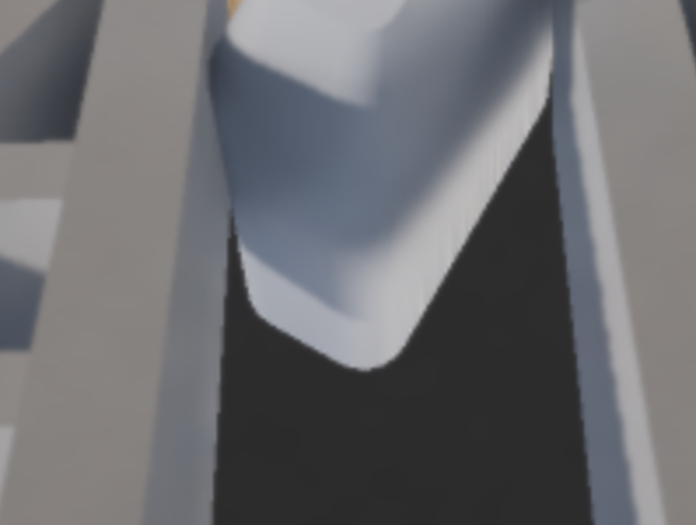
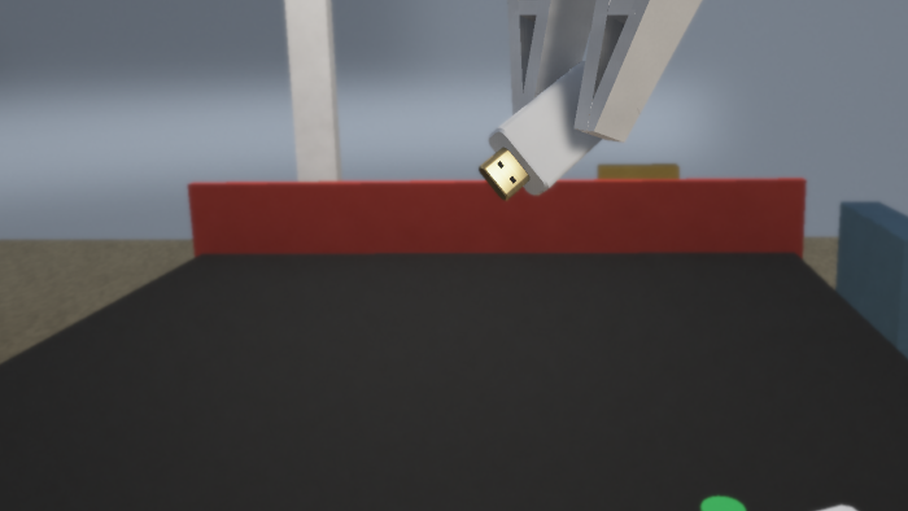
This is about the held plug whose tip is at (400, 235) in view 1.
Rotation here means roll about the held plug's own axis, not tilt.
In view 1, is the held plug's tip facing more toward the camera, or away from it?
Away

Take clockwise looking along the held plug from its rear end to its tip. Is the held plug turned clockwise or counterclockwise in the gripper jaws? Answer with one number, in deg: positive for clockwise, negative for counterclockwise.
31

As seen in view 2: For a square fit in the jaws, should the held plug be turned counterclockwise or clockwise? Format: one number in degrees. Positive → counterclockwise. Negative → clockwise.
-31
